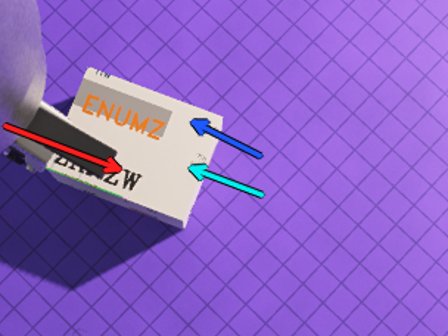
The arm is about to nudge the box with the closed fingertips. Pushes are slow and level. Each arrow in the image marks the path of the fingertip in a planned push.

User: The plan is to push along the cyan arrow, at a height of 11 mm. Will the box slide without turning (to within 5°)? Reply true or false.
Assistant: true
